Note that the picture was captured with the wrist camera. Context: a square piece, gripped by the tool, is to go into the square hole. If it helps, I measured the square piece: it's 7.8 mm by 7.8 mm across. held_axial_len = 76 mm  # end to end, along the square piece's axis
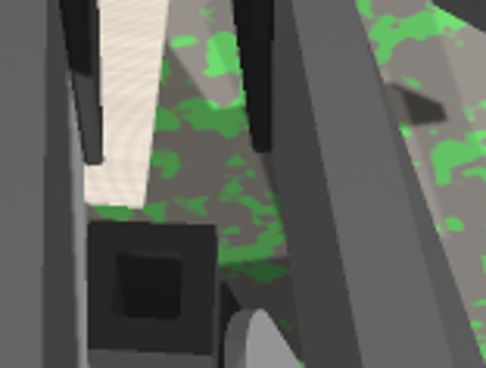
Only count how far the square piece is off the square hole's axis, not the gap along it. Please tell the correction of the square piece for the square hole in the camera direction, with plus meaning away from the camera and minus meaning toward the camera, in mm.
-1.8 mm
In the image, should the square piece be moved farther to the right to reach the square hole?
Yes
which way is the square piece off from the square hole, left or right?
left
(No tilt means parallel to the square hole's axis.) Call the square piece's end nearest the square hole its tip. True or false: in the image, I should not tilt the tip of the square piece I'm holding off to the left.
True
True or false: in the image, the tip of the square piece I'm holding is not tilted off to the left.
False
